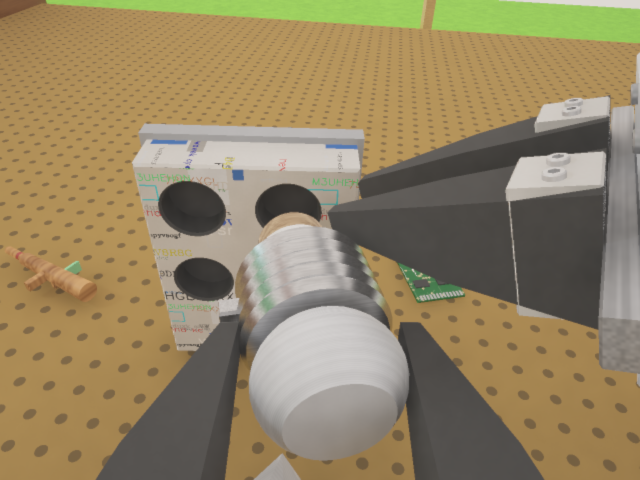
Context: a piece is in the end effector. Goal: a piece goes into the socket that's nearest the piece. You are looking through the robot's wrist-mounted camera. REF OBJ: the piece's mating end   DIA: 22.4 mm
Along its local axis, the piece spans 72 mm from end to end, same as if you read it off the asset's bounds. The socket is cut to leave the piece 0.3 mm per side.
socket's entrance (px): [288, 212]
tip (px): [291, 240]
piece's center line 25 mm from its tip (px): [303, 286]
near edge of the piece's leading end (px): [293, 212]
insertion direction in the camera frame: [0.00, -0.62, 0.79]
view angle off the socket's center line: 35°
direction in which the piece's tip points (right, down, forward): [-0.19, -0.54, 0.82]
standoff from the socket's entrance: 20 mm
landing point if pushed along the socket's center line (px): [294, 206]
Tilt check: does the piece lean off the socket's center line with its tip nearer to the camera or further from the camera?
further
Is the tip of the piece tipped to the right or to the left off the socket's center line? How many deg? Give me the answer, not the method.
left, 11°
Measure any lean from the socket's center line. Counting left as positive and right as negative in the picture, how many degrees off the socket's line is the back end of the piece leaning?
-11°
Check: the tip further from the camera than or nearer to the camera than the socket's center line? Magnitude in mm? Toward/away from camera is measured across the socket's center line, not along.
nearer, 3 mm
